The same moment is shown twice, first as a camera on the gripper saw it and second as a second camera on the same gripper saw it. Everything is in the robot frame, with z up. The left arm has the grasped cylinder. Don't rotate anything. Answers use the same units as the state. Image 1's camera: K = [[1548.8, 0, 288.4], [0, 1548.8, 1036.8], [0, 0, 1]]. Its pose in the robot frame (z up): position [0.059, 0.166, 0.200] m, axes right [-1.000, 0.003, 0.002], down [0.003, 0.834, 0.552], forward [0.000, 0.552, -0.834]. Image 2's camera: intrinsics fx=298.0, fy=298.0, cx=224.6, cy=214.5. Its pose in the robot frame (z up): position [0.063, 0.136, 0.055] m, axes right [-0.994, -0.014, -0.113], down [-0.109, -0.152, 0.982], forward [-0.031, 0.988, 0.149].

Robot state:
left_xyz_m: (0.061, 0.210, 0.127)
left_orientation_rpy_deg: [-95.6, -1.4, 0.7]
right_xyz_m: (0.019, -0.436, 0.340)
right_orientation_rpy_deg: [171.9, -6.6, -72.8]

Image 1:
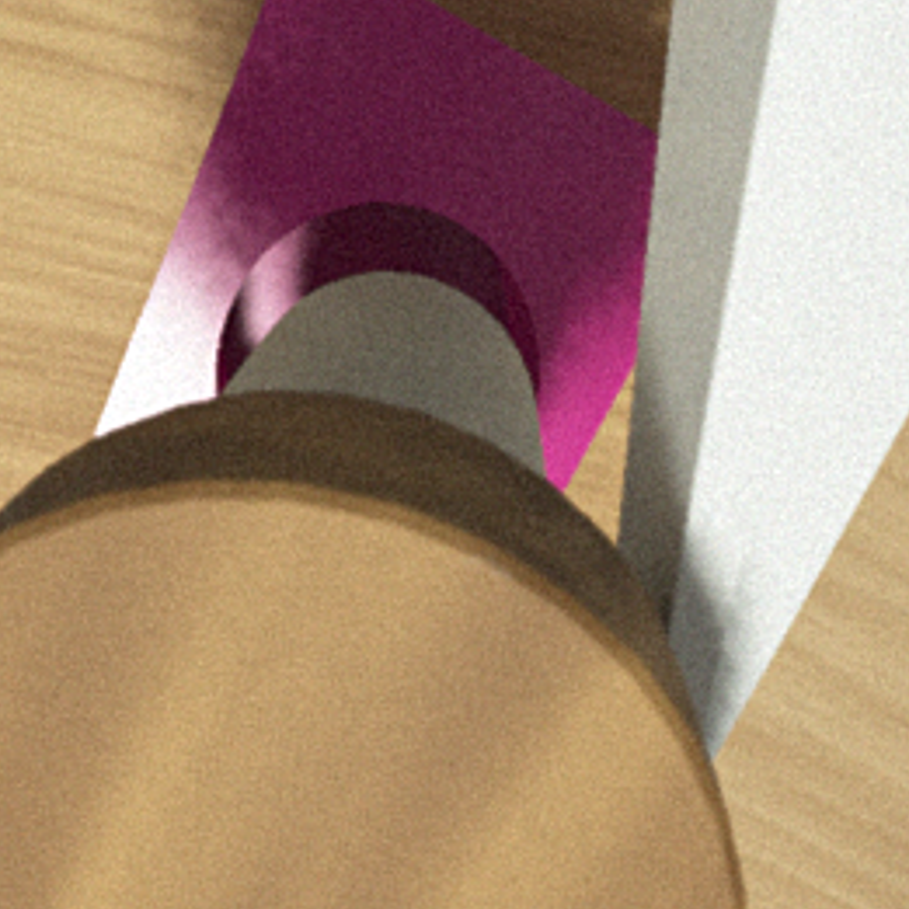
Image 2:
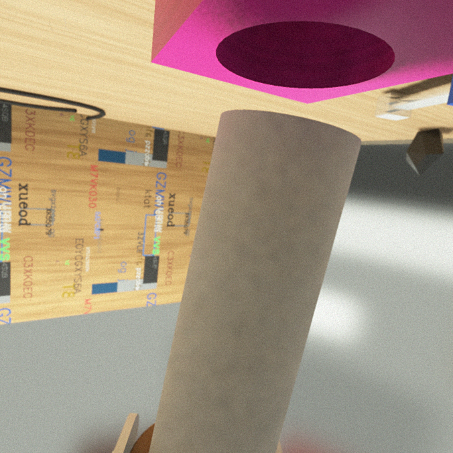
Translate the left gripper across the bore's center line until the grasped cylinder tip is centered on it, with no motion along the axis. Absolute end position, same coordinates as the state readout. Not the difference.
(0.061, 0.208, 0.127)
